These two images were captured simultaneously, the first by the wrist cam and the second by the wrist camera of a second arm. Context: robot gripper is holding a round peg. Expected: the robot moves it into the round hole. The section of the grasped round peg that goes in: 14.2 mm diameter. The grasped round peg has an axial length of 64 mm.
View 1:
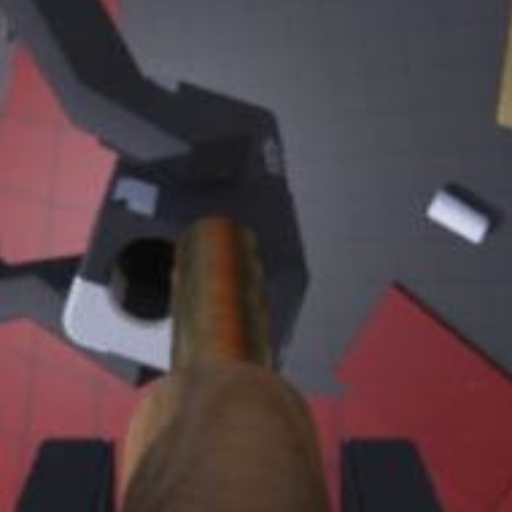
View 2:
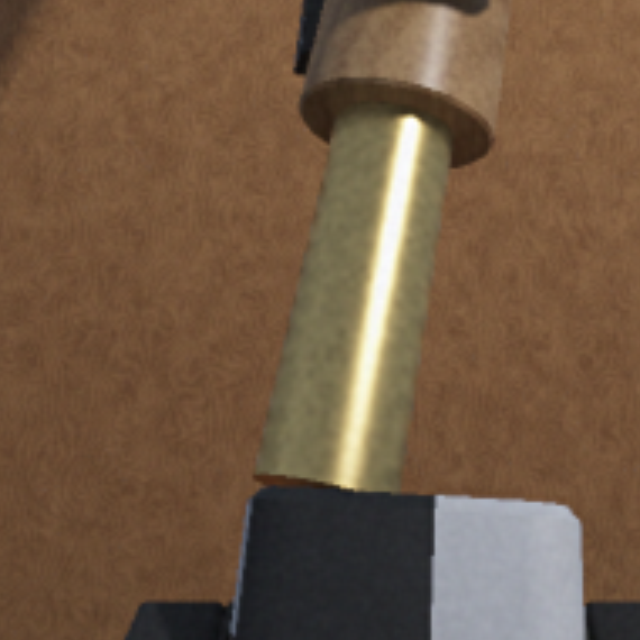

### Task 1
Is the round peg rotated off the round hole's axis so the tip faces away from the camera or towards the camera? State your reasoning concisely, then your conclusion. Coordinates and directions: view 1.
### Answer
Tip at (217, 256)
30 mm back along its center line: (221, 398)
If it were straight, that would be at (215, 371)
The difference has a component of 27.0 px away from the camera
At about 7.57 px/mm, that's 27.0 / 7.57 = 3.6 mm
Its tail end leans asin(3.6 / 30) = 7° that way, so its tip points towards the camera
Answer: towards

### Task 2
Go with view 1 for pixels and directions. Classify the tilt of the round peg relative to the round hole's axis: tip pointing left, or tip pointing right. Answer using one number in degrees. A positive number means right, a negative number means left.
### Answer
-2

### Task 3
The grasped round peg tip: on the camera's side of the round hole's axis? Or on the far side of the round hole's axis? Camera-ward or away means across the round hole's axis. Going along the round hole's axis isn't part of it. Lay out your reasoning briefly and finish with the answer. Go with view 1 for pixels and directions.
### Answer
View 1: tip at (217, 256), round hole at (151, 281)
View 2: tip at (325, 493), round hole at (402, 504)
Let g be the gap along the axis, d the offset away from view 1's camera, and s the offset to the right in view 1
s ≈ 10.6 mm
In view 1 it looks -5.4 mm out along the axis: 0.48 g + 0.88 d - 0.06 s = -5.4
In view 2 it looks 0.4 mm out along the axis: 1.0 g - 0.01 d - 0.06 s = 0.4
Solving: g = 1.0 mm, d = -5.9 mm
Answer: camera's side

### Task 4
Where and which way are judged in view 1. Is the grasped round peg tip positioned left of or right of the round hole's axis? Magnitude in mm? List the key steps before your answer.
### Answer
Tip at (217, 256), round hole at (151, 281)
Gap along the axis ≈ 1.0 mm
Pushed straight in, it lands at (217, 253)
Its miss has a component of 62.6 px right
Scale that way ≈ 5.89 px/mm
Offset = 62.6 / 5.89 = 10.6 mm
Answer: right, 10.6 mm

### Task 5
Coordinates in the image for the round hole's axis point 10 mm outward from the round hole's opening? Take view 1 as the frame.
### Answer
(146, 315)

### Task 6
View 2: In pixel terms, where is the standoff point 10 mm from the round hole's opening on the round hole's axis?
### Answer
(409, 375)

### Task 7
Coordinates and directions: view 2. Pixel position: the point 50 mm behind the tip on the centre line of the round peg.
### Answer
(412, 33)

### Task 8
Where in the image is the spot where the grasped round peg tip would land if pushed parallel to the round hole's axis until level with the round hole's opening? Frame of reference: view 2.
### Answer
(323, 506)

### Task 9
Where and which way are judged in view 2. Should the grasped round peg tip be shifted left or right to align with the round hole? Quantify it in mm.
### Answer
right, 7.0 mm

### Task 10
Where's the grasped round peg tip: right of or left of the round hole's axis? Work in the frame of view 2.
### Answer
left
